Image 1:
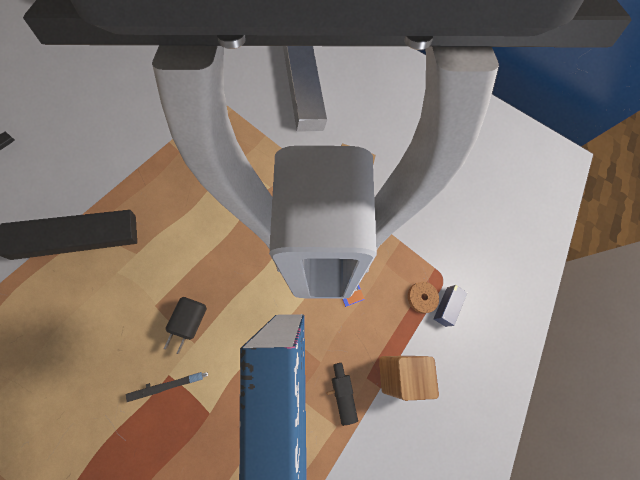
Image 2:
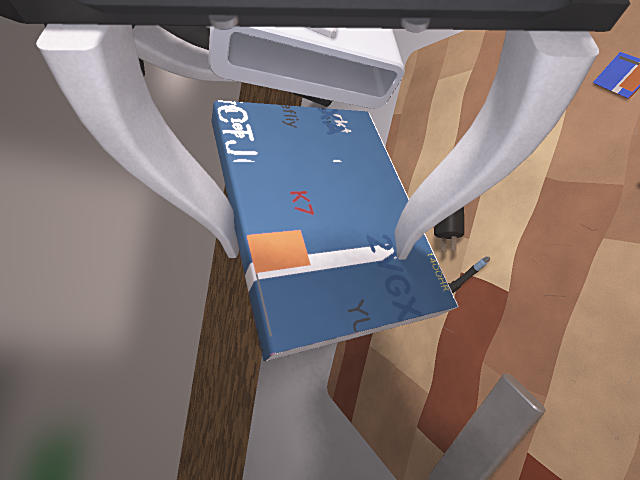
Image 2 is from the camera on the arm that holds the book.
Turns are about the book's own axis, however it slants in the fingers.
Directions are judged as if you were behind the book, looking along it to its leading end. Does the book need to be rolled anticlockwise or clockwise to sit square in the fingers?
anticlockwise
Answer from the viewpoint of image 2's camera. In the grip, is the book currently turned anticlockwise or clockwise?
clockwise
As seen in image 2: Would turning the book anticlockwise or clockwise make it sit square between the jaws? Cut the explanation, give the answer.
anticlockwise
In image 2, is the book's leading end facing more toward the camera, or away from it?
away
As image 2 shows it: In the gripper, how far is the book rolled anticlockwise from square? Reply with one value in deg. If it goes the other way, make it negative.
-20.2
